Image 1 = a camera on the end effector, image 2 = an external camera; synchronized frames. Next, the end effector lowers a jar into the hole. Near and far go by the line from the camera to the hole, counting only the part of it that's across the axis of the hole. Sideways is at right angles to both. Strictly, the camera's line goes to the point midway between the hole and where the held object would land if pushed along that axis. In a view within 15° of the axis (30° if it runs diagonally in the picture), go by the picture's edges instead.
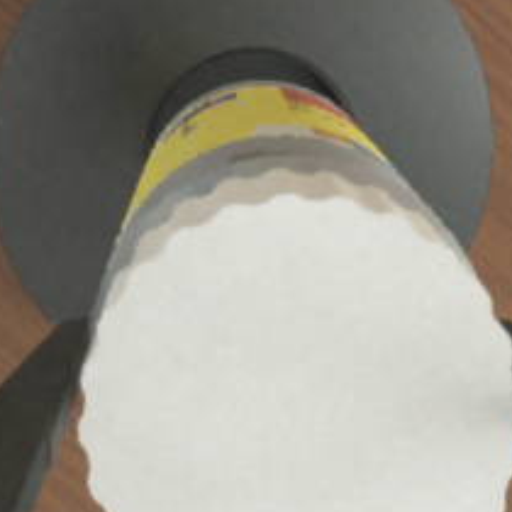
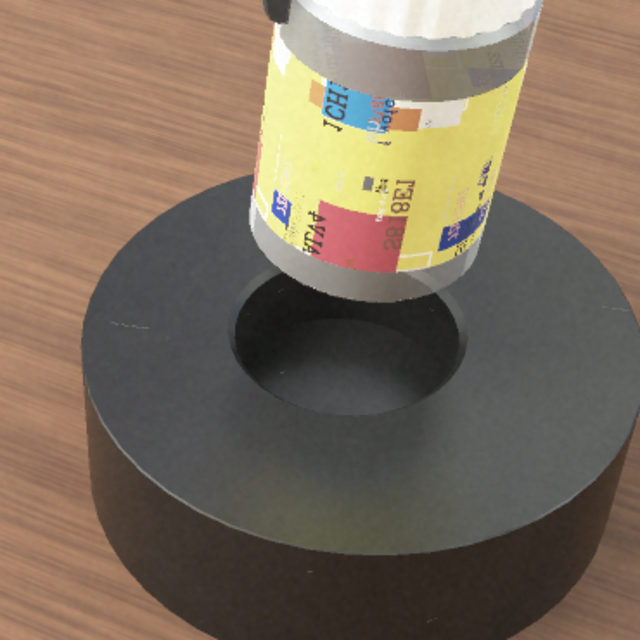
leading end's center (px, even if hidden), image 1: (261, 197)
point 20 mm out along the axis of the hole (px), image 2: (351, 276)
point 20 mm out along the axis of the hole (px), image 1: (263, 175)
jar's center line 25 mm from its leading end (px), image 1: (267, 233)
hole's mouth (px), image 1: (254, 157)
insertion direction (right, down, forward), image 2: [0.04, 0.64, 0.77]

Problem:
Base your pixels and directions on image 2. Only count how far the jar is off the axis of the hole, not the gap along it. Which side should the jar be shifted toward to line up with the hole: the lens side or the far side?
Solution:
the lens side

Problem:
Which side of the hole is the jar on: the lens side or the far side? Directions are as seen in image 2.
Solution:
the far side
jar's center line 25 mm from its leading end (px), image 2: (377, 154)
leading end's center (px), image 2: (362, 231)
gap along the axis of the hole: 33.6 mm
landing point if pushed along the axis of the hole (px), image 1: (245, 163)
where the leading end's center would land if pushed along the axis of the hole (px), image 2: (353, 322)

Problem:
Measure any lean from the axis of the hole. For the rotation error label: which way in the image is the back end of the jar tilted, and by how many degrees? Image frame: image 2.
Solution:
Right, 4°

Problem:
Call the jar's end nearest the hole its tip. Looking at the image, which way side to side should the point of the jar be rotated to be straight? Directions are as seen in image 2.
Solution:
Right

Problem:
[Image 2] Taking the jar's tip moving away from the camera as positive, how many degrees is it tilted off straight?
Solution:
-2°

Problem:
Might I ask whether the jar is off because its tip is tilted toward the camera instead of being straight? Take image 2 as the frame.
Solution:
Yes
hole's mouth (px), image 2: (346, 329)

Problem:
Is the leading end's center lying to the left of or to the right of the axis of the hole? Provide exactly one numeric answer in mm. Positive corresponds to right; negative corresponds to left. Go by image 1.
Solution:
-3.3

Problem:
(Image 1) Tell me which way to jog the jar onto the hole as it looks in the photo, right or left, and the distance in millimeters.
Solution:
Right, 3.3 millimeters
